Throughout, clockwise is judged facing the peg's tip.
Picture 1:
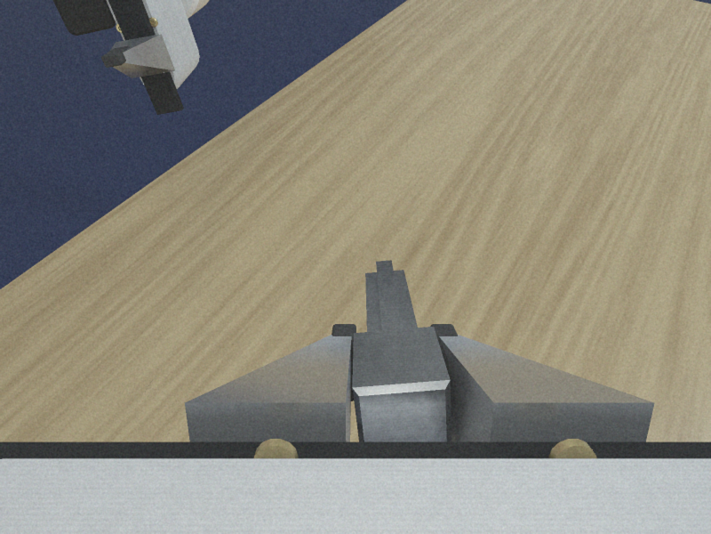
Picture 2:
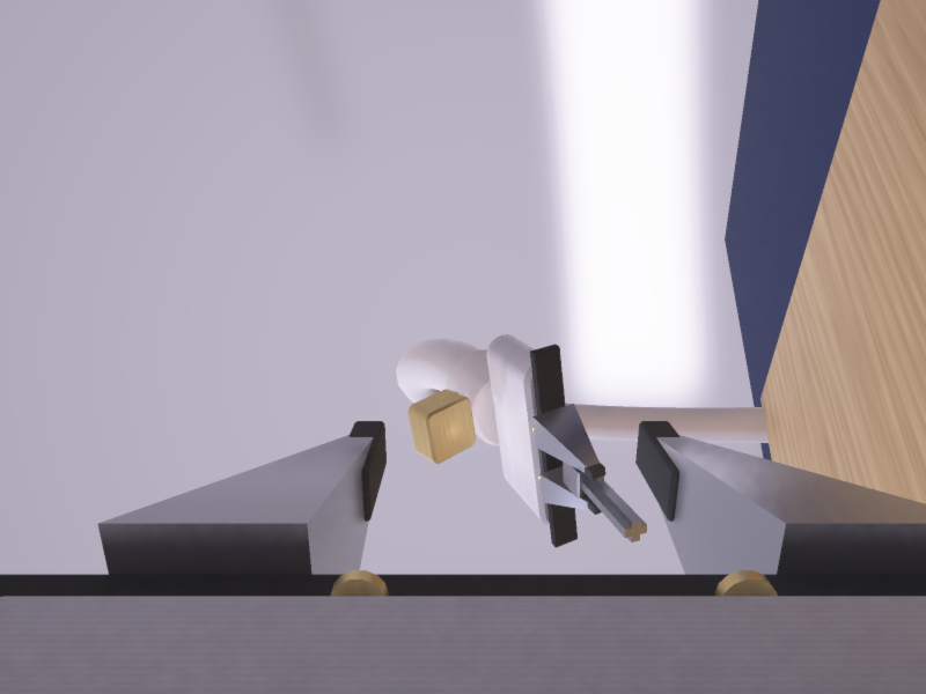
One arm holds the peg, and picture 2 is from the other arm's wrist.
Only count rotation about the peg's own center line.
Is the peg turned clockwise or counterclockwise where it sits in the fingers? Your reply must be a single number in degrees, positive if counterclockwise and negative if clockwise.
-5.5
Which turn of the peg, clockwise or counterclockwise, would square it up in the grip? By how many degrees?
Counterclockwise, 5.5°
